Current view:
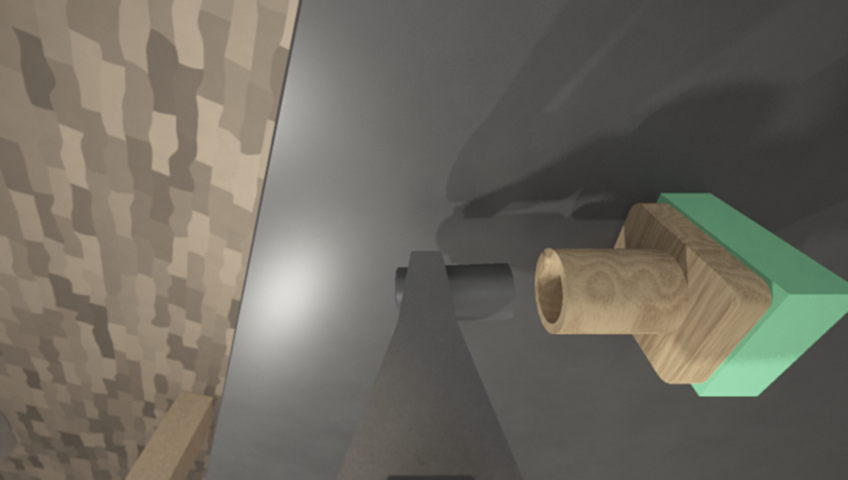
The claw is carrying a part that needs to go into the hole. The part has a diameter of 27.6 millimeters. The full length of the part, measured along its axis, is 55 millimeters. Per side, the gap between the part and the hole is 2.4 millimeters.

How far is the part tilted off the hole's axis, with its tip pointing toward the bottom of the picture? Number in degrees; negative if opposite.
-2.2

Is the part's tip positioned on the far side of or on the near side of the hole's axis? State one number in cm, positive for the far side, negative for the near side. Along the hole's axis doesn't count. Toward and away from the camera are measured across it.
-0.06

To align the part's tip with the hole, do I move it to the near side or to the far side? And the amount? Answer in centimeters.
0.06 cm to the far side
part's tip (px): x=507, y=290
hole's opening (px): x=549, y=290
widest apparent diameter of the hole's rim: 66 px
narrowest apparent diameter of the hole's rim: 24 px
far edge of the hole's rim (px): x=537, y=290
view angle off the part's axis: 76.4°
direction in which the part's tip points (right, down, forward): [1.00, -0.04, 0.00]
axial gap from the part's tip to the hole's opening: 2.07 cm
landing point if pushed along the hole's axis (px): x=549, y=290
